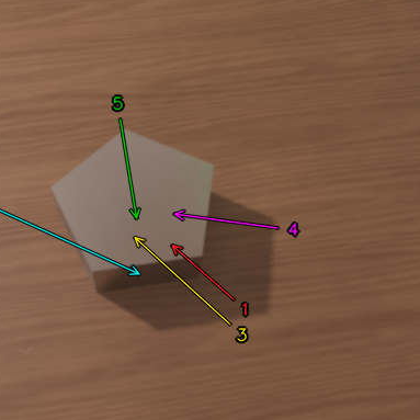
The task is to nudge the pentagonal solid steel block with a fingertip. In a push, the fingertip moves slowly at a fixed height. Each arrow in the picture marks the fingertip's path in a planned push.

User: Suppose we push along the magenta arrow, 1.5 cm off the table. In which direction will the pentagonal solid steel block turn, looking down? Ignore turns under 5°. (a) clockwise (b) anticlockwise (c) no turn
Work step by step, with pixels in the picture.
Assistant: The push goes from (277, 228) to (174, 214).
In the picture, it goes mostly left.
The center of mass is at (137, 211). Projected to the push's height, it's at (136, 206).
The push's line passes through the center of mass.
Pushing left, through the center of mass, slides it with almost no turn.
Answer: c
